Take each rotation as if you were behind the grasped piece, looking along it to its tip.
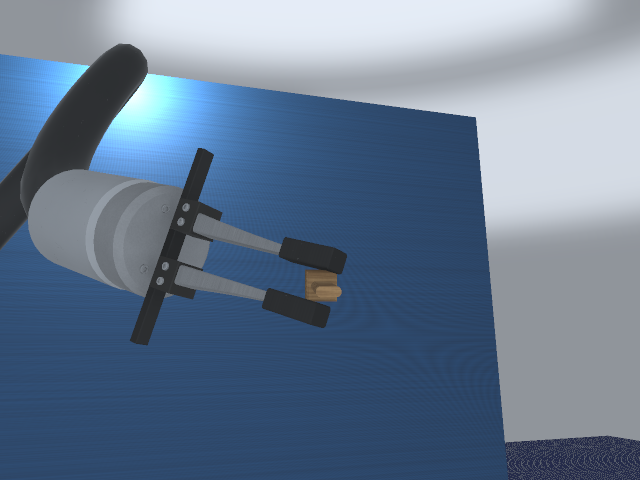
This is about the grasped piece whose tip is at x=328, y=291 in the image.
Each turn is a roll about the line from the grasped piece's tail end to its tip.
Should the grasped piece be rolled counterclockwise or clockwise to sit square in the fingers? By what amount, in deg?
counterclockwise, 18°

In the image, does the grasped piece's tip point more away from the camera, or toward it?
toward
